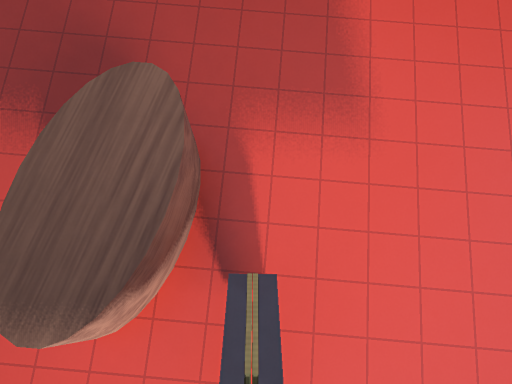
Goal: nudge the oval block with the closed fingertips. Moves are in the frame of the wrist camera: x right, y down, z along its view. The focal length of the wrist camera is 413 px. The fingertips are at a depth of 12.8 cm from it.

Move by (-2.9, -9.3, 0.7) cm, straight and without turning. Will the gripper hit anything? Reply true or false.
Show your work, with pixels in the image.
Path of the gripper's tip: (252, 299) to (164, 9)
Height above the table: 1.5 cm to 3.4 cm
After 4.2 cm, a finger hits the oval block at (190, 159).
Answer: true

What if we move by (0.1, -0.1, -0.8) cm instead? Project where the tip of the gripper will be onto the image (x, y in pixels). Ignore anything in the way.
(256, 304)

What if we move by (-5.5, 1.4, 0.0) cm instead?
(75, 345)
